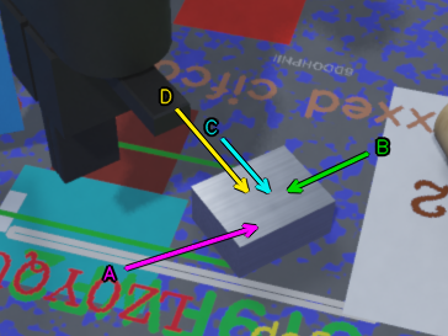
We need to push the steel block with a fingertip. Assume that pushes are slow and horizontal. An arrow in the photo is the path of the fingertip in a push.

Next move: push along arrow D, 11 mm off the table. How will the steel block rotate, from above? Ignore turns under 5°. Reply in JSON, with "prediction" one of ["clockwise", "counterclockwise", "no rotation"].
{"prediction": "no rotation"}
